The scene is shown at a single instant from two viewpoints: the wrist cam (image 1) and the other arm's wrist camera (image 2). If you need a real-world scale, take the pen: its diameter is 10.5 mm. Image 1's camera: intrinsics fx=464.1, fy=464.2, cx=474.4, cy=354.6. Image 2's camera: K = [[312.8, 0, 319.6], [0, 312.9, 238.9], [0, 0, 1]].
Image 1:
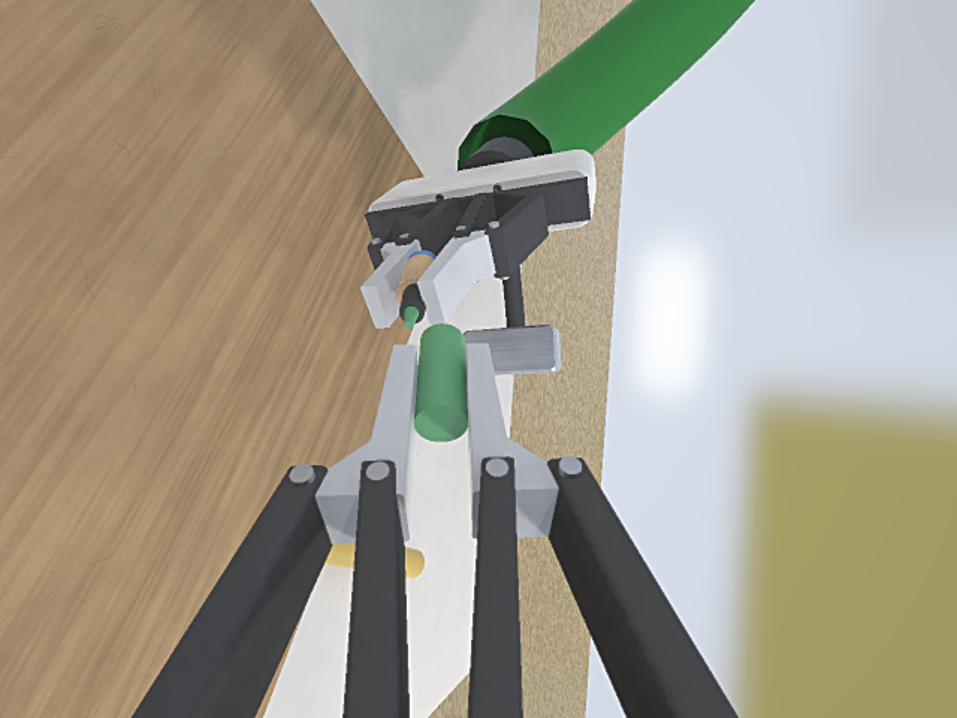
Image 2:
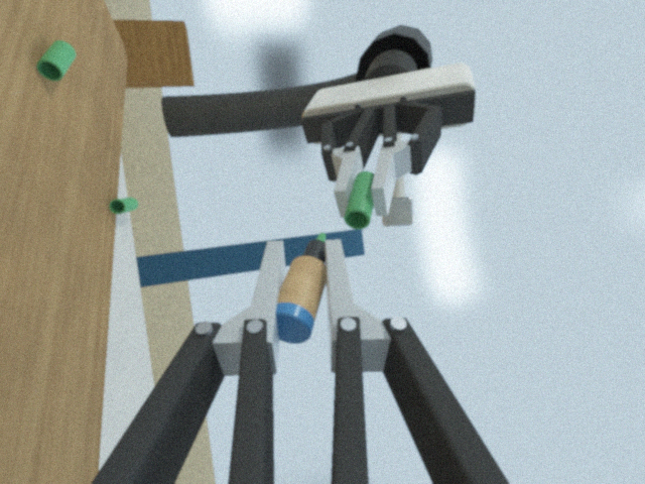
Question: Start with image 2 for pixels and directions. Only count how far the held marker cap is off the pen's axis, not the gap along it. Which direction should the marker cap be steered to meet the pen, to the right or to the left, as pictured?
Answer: It should be steered to the left.
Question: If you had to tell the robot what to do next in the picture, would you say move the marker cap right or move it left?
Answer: I'd say move it left.
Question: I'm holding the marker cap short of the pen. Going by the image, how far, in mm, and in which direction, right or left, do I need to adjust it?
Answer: 14 mm, left
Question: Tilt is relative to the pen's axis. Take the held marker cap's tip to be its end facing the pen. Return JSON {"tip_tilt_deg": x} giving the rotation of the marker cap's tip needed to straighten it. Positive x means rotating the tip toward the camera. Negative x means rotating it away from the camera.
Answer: {"tip_tilt_deg": 8}
